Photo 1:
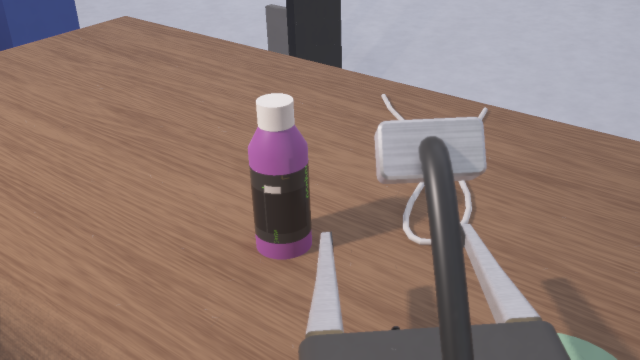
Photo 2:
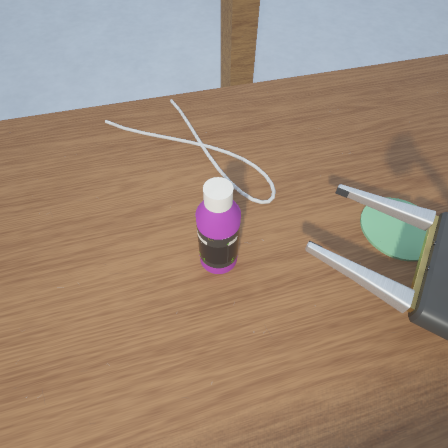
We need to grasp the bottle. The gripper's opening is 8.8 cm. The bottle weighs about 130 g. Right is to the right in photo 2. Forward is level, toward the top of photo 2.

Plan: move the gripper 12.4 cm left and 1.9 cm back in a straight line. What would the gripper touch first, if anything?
Nothing
